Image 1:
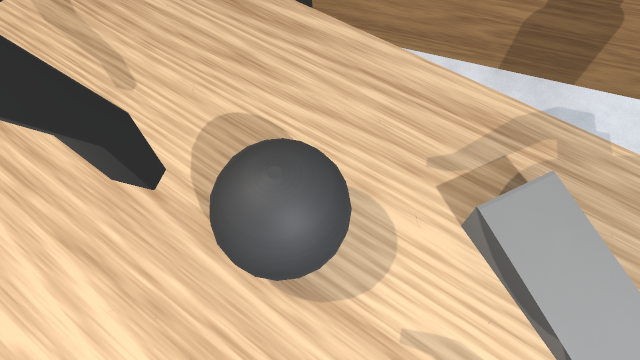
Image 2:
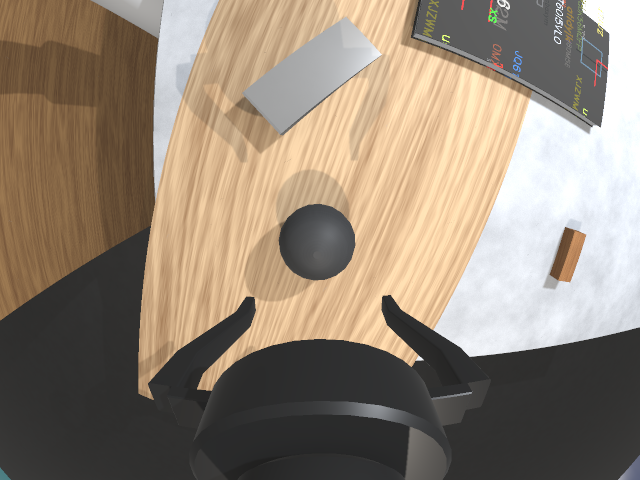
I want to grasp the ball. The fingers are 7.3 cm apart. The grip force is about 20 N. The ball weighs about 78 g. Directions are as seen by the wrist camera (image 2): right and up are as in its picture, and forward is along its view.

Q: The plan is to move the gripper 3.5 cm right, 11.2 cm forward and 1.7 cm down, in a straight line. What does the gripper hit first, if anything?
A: Nothing
